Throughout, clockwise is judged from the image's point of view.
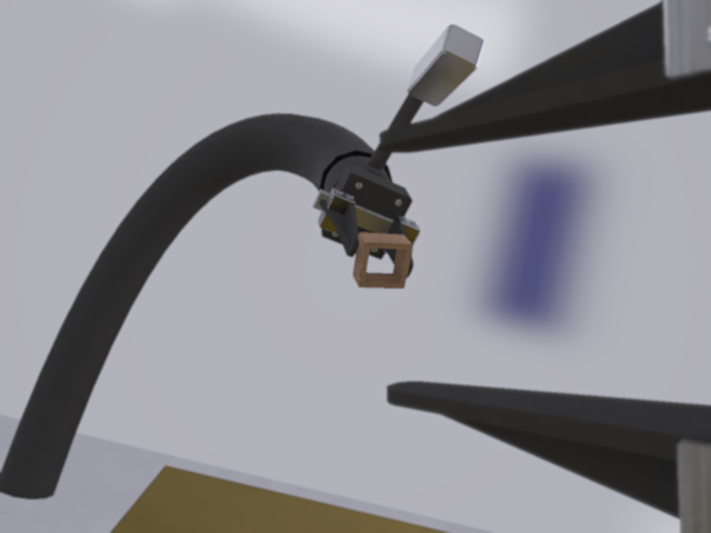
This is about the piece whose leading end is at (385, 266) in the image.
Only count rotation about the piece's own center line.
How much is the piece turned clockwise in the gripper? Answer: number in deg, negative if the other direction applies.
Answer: -17
